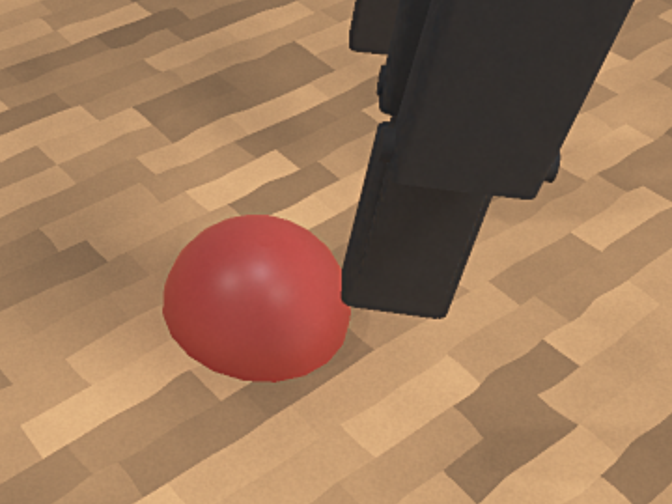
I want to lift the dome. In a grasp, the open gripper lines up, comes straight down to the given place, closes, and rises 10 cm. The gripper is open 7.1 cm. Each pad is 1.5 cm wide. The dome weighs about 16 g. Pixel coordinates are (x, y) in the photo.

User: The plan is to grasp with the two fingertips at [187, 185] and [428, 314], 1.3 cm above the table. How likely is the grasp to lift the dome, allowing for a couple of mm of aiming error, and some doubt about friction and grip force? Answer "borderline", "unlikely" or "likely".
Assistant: borderline
